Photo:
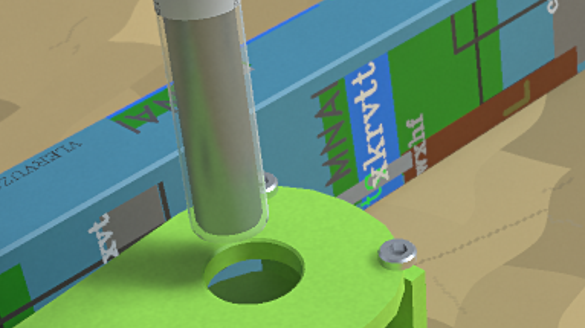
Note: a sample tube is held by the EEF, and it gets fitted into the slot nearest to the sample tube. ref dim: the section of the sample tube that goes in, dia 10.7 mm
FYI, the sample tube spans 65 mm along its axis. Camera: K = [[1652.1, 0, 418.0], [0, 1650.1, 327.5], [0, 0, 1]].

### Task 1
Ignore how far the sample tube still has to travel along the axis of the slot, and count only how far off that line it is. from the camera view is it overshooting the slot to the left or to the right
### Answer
to the left
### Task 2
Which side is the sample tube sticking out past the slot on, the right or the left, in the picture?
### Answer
left
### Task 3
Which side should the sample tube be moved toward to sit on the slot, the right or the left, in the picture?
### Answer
right
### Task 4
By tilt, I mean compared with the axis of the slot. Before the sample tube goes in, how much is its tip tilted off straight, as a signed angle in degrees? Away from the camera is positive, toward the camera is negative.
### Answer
-10°
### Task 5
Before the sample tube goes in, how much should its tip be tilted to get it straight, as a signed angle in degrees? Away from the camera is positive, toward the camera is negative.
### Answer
+10°
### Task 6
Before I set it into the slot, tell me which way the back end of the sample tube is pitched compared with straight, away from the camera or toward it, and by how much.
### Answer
Away from the camera by 10°
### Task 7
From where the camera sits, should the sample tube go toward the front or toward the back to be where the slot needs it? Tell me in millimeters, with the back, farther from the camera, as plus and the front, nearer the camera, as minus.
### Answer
-2.1 mm
